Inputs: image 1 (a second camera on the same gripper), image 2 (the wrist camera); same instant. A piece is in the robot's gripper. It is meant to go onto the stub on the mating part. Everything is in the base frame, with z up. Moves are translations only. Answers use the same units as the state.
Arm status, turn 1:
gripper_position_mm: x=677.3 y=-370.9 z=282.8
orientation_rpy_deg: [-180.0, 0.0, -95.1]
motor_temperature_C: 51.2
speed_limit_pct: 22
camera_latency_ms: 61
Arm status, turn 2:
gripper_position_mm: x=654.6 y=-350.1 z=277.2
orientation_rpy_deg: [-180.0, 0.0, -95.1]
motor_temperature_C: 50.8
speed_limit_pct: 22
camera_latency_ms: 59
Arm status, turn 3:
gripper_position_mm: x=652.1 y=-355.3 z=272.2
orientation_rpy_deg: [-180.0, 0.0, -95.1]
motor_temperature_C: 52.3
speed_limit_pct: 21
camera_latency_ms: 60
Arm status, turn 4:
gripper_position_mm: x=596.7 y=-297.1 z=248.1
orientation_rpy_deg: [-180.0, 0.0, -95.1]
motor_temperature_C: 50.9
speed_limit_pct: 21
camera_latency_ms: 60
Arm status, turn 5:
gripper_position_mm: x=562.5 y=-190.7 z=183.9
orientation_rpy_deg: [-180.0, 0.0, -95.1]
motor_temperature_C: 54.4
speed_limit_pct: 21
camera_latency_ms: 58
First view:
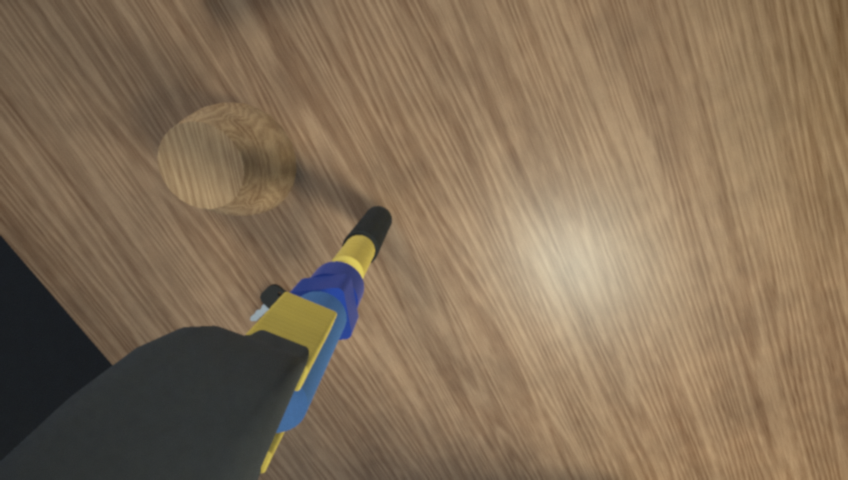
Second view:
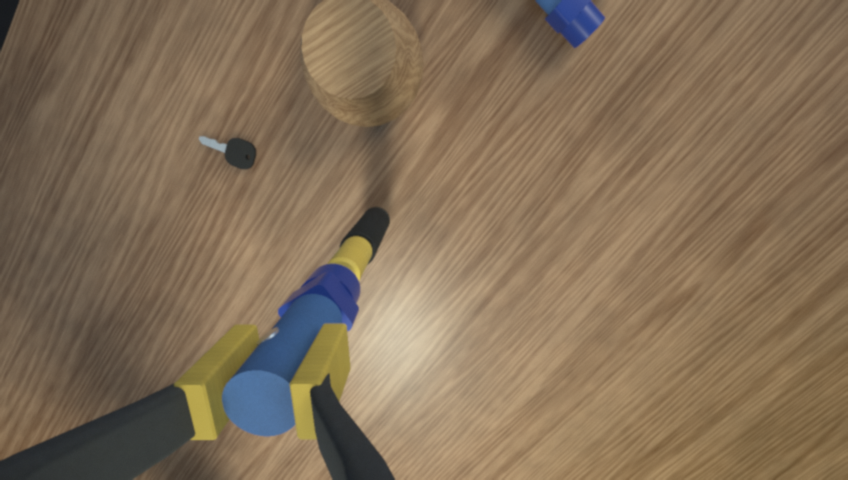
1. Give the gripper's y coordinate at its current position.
-190.7
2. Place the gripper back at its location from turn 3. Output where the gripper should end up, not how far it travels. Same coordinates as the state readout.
x=652.1 y=-355.3 z=272.2
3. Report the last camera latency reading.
58 ms
